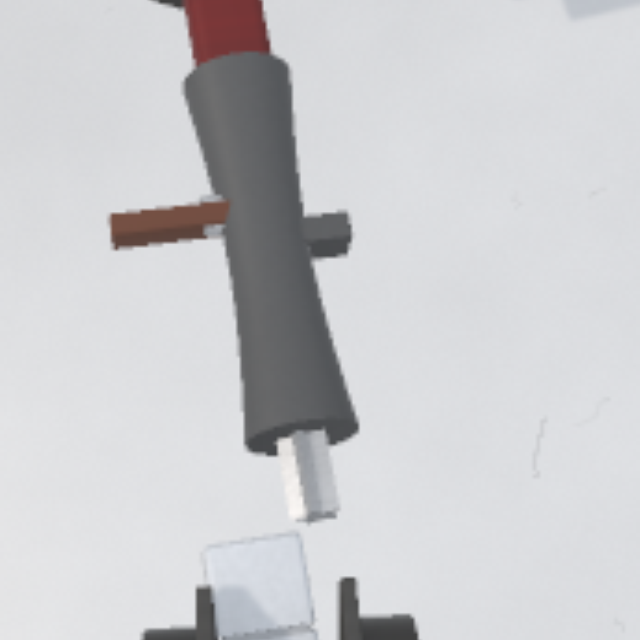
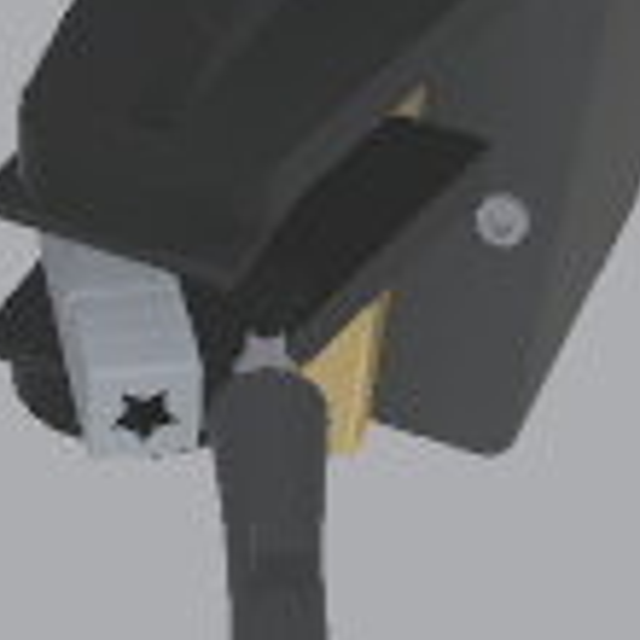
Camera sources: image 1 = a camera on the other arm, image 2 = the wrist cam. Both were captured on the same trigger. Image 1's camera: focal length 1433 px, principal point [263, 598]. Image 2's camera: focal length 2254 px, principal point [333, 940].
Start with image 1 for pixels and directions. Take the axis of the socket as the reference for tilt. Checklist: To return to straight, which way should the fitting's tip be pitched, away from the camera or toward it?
The tip should be pitched 10° away from the camera.
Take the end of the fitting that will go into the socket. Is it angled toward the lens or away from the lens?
Toward the lens
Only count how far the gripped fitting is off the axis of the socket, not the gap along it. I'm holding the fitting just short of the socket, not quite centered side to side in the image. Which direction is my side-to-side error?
Rightward.
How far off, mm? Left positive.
-6.1 mm
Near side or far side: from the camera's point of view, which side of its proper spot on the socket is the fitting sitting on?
Near side
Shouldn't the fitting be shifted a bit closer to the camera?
No
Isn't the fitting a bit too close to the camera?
Yes
